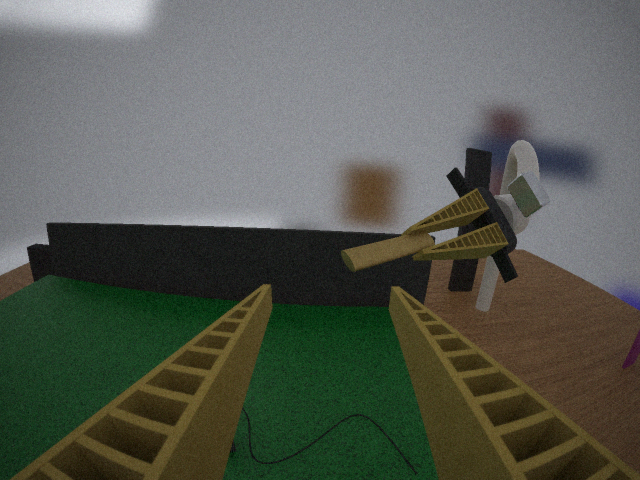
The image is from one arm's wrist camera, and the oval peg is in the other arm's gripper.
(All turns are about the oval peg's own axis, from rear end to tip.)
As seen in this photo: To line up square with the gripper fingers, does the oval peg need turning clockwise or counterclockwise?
Clockwise
